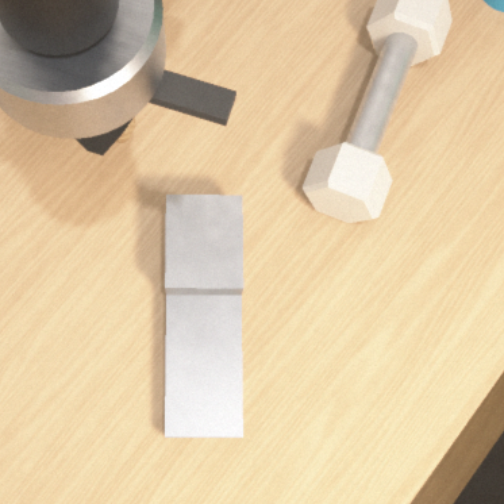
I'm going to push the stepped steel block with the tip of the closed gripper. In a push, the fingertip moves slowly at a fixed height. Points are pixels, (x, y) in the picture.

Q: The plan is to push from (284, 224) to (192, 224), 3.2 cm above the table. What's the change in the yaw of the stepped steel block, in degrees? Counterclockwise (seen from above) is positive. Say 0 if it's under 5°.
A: 24
